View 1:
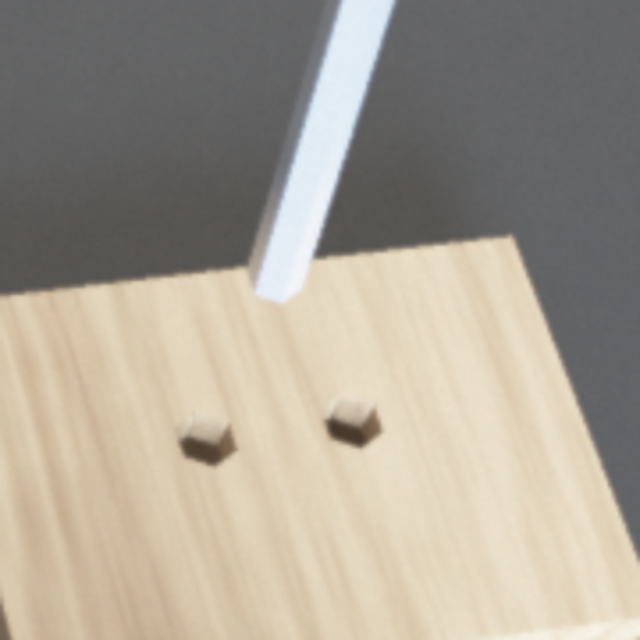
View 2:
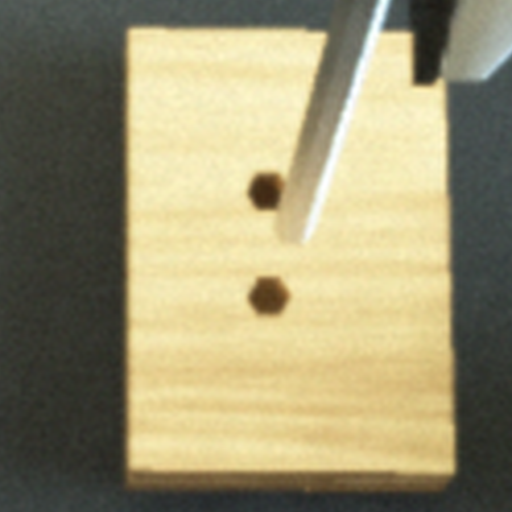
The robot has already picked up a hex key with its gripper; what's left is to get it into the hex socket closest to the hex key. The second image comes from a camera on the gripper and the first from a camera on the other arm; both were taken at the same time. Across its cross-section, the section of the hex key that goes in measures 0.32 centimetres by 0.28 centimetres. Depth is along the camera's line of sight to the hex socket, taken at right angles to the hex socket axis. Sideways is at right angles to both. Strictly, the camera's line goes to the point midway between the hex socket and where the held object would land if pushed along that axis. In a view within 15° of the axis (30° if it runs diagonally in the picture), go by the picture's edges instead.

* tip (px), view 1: (273, 281)
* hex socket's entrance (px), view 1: (206, 439)
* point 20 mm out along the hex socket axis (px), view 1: (283, 268)
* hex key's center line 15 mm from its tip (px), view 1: (319, 130)
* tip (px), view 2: (292, 229)
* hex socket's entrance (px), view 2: (268, 295)
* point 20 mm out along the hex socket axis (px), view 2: (292, 220)
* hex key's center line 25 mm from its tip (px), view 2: (319, 139)
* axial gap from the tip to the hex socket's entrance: 18.9 mm
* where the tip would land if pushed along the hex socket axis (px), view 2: (269, 299)
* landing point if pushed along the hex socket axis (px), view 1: (201, 441)
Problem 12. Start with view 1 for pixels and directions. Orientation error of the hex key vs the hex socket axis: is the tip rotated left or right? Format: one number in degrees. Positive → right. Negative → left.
4
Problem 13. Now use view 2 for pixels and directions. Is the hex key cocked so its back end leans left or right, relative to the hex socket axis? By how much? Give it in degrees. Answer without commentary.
0°
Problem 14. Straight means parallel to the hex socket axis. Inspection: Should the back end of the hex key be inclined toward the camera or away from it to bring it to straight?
The back end should be inclined 4° away from the camera.
